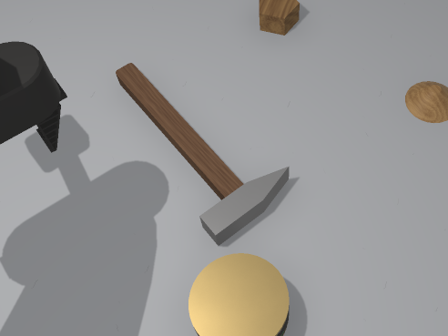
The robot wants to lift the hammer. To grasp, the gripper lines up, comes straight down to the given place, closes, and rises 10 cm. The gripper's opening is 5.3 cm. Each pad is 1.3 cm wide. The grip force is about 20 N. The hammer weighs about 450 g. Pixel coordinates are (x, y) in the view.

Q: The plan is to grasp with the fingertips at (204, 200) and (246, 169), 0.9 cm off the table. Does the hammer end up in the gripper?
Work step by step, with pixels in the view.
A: Way in: clear.
The fingers overlap it by 1.1 cm from their tips.
Width at the pads: 2.2 cm
Once gripped, the pads press on it head-on.
Weight: about 450 g
Center of mass: (233, 196), 1.8 cm horizontally from the middle of where it's gripped
The pads can hold that.
Answer: Yes.
